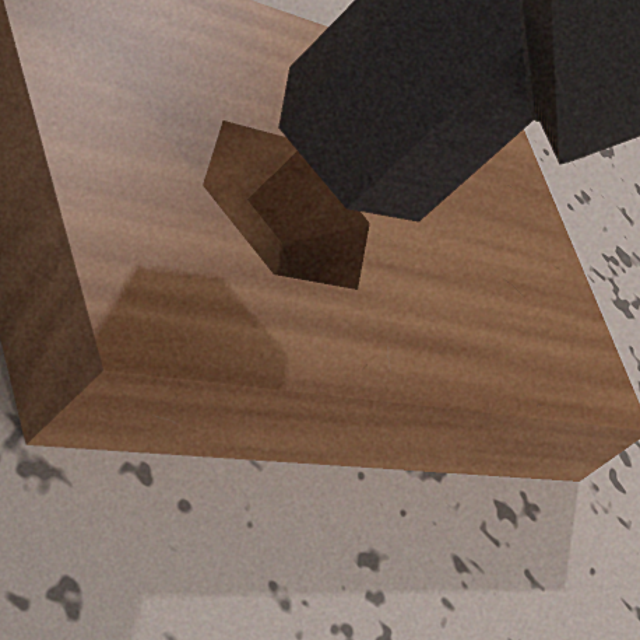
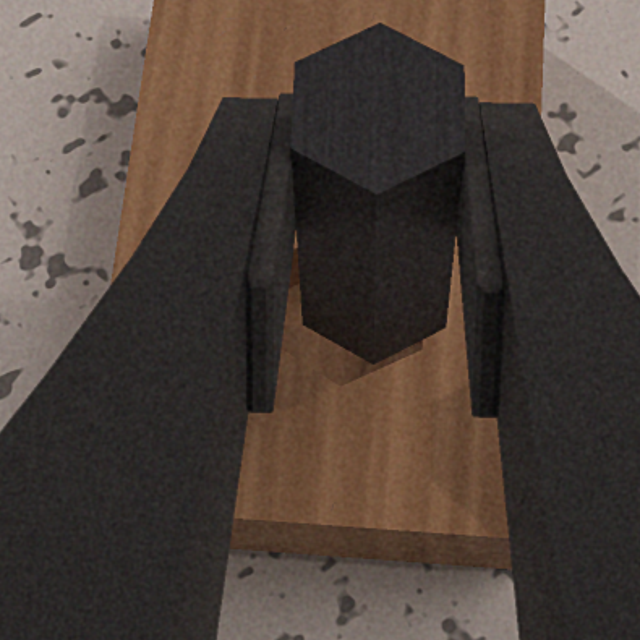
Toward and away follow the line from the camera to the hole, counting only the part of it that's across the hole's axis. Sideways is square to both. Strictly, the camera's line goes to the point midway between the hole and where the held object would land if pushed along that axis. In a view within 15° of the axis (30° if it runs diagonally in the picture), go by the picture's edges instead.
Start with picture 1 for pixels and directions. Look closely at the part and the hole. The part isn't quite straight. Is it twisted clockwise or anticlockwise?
anticlockwise
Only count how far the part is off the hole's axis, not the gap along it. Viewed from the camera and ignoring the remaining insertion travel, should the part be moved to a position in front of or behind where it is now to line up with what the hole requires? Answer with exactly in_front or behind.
behind
